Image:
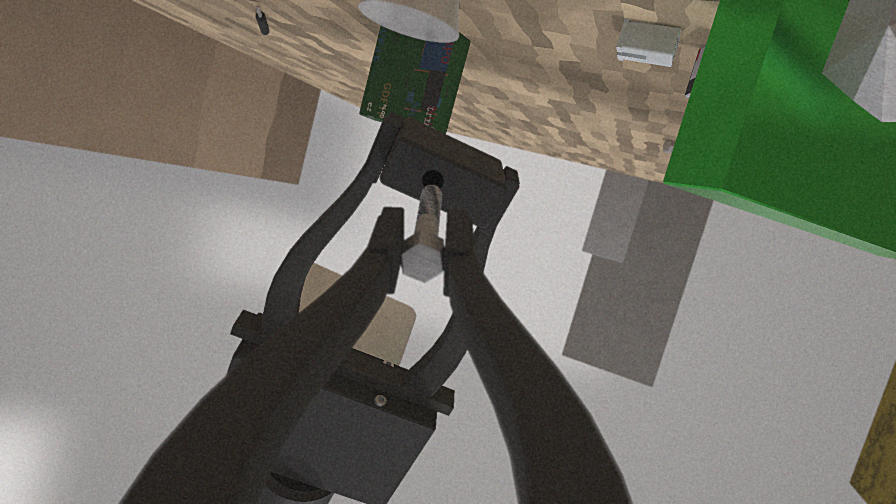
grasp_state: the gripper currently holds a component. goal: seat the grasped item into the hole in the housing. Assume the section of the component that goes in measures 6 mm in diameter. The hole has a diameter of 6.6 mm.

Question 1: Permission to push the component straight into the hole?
Yes. It's lined up and straight, so guide it straight in.
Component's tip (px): (431, 194)
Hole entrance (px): (432, 180)
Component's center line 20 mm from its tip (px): (427, 222)
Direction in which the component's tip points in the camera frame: [0.02, -0.45, 0.89]
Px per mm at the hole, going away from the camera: 3.2
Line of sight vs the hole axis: 19°
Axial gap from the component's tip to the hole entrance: 12 mm
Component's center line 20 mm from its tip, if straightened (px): (427, 222)
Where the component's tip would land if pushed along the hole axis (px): (433, 180)
